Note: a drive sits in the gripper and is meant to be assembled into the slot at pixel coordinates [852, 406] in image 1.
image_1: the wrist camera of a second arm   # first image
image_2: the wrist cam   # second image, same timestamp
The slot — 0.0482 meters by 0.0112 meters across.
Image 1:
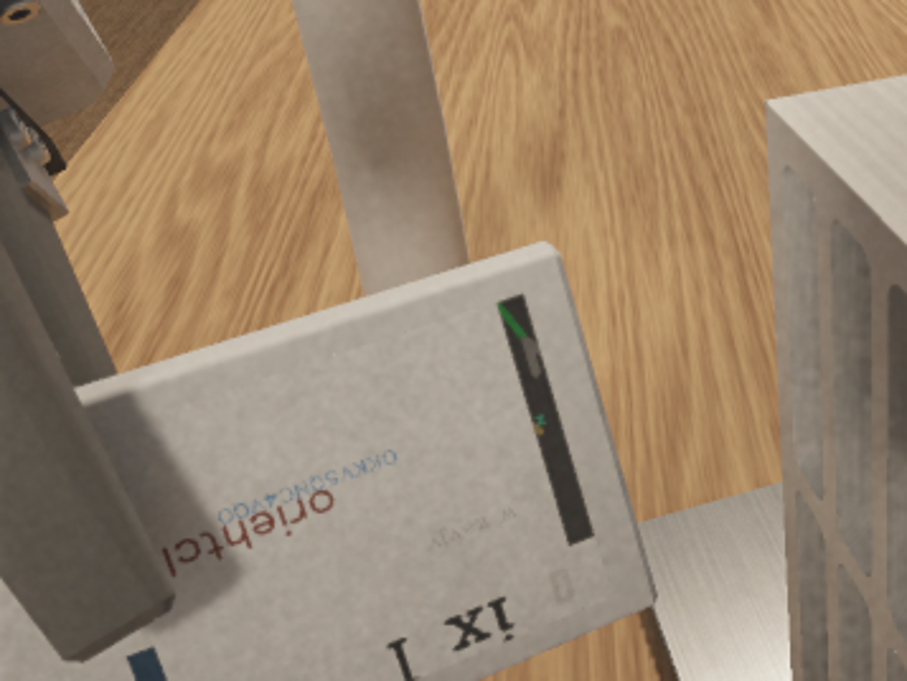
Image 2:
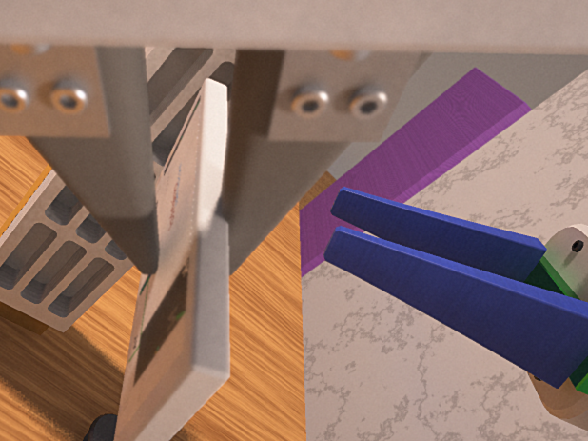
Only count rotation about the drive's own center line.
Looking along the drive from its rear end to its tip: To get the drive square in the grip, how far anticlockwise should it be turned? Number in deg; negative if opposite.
22

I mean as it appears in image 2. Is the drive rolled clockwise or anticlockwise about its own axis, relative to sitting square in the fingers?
clockwise

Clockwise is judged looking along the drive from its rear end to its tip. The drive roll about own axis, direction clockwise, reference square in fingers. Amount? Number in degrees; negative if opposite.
22
